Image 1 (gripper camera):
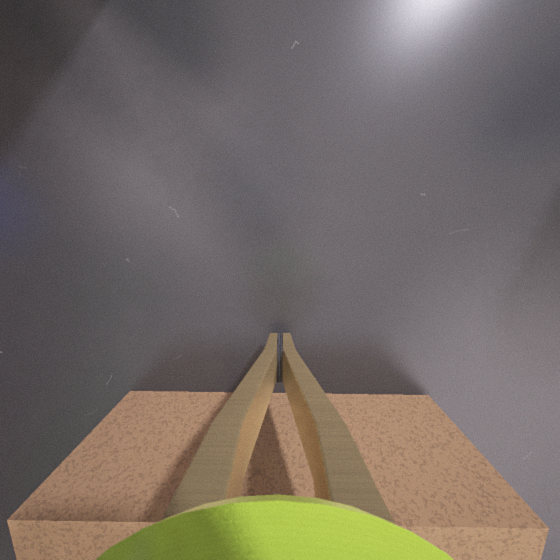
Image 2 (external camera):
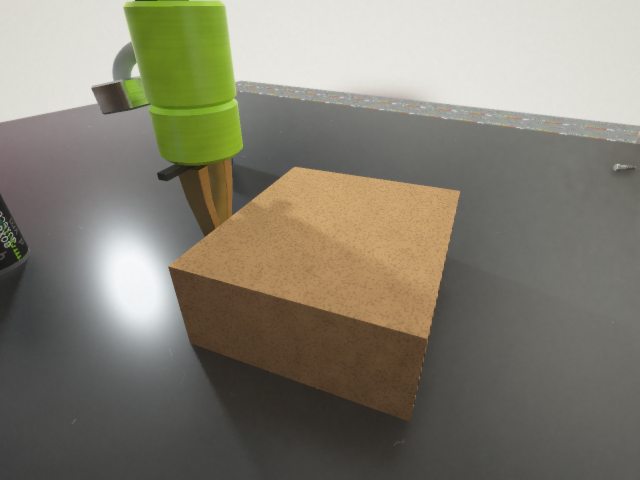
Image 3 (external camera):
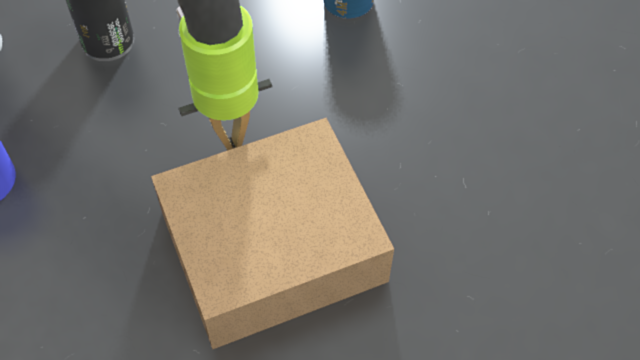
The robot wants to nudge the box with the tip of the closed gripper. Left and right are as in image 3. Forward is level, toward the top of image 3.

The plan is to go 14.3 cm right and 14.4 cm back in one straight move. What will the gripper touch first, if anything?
The box
